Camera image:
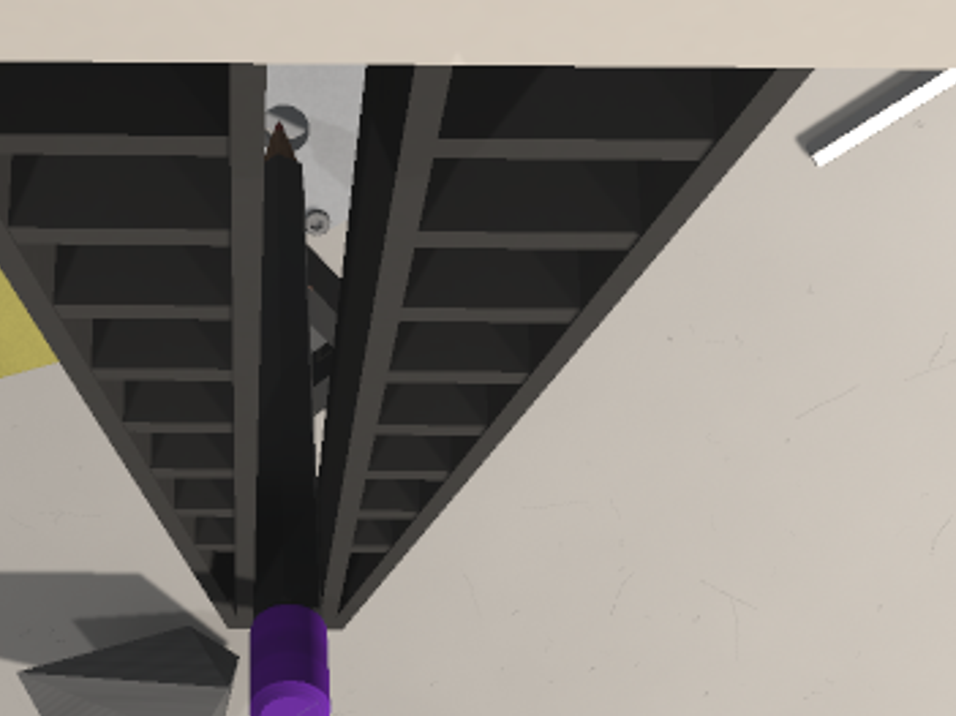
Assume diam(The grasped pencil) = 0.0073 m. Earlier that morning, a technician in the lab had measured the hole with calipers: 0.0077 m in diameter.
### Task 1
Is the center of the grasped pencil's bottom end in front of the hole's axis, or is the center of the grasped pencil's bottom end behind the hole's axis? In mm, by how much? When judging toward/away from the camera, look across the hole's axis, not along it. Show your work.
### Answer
Leading end at x=279, y=123, hole at x=284, y=129
Gap along the axis ≈ 8.3 mm
Pushed straight in, it lands at x=282, y=100
Its miss has a component of 28.3 px toward the viewer
Scale that way ≈ 6.46 px/mm
Offset = 28.3 / 6.46 = 4.4 mm
So: 4.4 mm in front
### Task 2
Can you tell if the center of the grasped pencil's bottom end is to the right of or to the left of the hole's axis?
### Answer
Left
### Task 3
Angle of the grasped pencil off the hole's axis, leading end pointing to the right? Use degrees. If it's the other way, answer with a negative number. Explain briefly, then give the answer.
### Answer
Leading end at x=279, y=123
50 mm back along its center line: x=282, y=298
If it were straight, that would be at x=252, y=293
The difference has a component of 30.4 px to the right
At about 8.15 px/mm, that's 30.4 / 8.15 = 3.7 mm
Its back end leans asin(3.7 / 50) = 4° that way, so its leading end points to the left
So: -4
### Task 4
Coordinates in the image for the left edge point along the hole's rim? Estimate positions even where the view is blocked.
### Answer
x=258, y=125
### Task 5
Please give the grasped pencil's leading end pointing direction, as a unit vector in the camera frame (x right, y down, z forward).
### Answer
[0.01, -0.68, 0.73]
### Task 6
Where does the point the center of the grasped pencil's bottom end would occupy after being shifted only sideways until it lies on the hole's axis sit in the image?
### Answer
x=280, y=153
